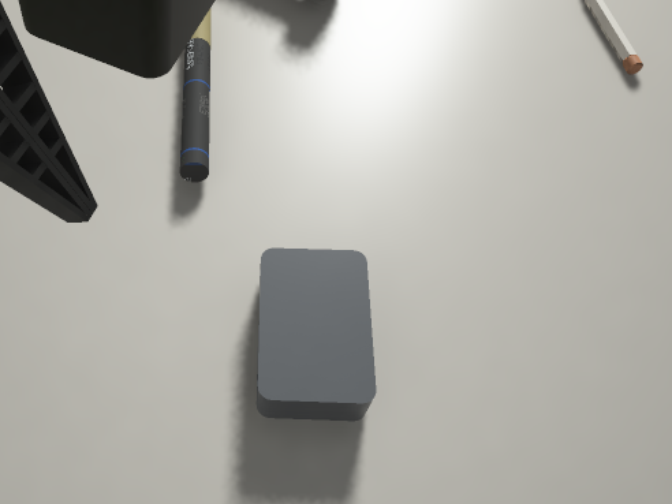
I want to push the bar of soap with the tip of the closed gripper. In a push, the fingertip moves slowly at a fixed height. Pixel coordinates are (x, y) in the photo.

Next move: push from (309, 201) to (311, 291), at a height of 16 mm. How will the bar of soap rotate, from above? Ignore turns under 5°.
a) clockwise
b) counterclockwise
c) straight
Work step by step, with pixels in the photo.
In the photo, it goes mostly down.
The center of mass is at (312, 332). Projected to the push's height, it's at (313, 327).
The push's line passes through the center of mass.
Pushing down, through the center of mass, slides it with almost no turn.
Answer: c
